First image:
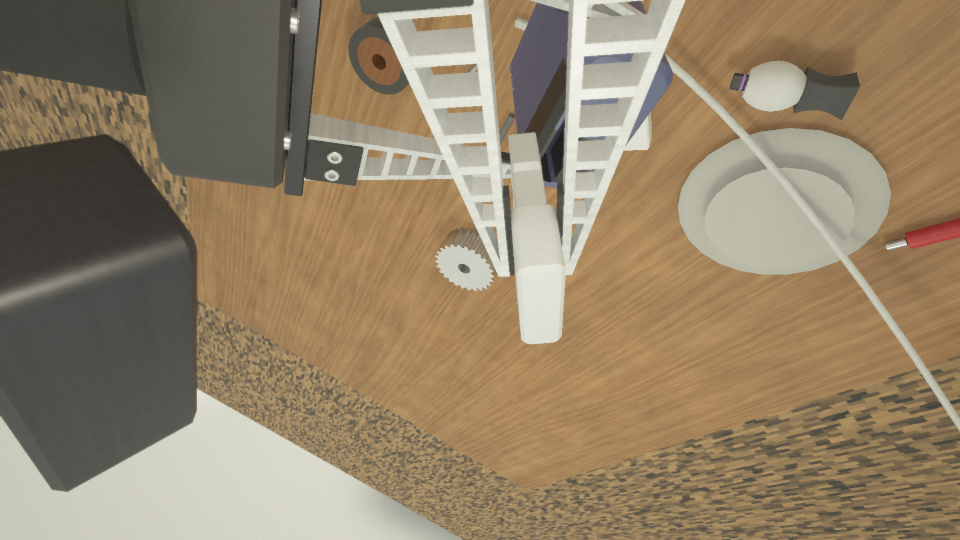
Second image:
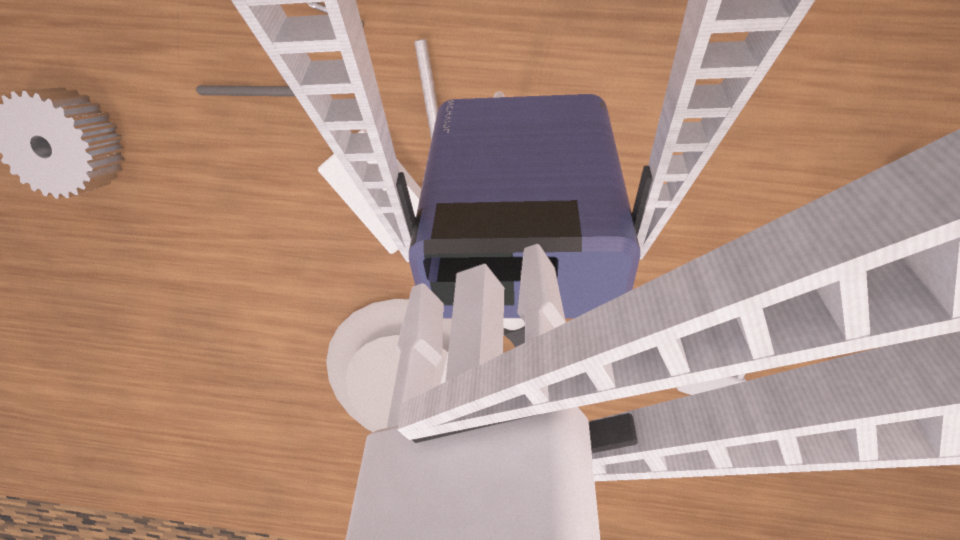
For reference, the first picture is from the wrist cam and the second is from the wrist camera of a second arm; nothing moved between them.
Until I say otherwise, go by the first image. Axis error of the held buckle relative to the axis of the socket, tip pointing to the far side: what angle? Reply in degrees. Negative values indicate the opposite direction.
0
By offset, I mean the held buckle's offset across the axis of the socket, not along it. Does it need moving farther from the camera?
Yes.
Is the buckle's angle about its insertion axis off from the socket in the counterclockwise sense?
Yes.
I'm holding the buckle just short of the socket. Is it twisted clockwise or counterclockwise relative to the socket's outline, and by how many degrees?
Counterclockwise, 25 degrees.
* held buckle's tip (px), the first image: [523, 170]
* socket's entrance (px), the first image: [562, 146]
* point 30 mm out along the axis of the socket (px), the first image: [575, 216]
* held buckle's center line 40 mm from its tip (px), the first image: [538, 282]
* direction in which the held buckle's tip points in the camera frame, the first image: [-0.04, -0.81, 0.59]
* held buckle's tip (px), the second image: [480, 278]
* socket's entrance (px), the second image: [490, 269]
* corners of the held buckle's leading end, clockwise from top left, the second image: [410, 287], [538, 243], [555, 269], [432, 308]
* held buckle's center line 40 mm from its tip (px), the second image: [466, 502]
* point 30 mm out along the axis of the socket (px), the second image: [485, 385]
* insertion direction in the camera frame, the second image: [0.05, -0.74, 0.68]
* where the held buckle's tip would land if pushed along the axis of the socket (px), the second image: [484, 222]
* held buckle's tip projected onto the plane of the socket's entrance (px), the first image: [519, 136]
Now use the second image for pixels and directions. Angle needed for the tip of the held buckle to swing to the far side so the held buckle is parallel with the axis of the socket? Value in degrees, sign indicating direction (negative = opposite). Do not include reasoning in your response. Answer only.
1
